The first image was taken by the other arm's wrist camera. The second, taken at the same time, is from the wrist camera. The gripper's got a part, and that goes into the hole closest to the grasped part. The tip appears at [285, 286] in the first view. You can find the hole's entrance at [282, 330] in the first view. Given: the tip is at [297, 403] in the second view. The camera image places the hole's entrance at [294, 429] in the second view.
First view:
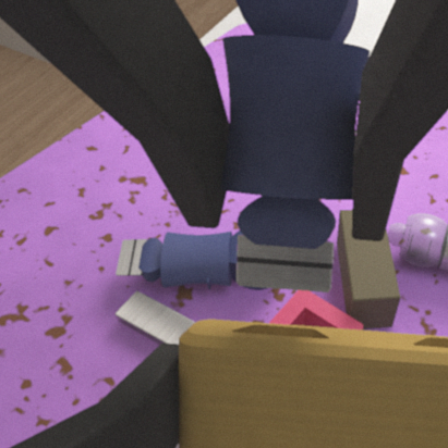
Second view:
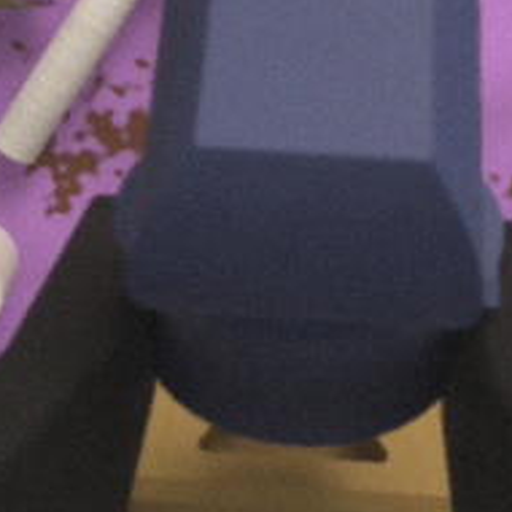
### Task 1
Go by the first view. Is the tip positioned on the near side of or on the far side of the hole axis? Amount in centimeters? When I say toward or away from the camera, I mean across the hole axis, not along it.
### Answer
0.01 cm to the near side
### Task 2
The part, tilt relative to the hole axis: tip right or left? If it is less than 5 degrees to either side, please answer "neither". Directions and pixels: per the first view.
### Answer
neither
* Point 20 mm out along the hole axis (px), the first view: [285, 247]
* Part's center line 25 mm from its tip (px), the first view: [290, 177]
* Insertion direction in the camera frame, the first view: [-0.07, 0.98, 0.20]
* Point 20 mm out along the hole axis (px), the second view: [295, 379]
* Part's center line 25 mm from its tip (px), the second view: [302, 330]
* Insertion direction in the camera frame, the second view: [-0.02, 0.55, 0.84]
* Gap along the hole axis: 1.08 cm
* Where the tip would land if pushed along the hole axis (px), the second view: [296, 429]
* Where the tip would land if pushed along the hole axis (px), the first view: [283, 331]
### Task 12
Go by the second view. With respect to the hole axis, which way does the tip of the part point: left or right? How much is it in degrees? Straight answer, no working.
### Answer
0 degrees
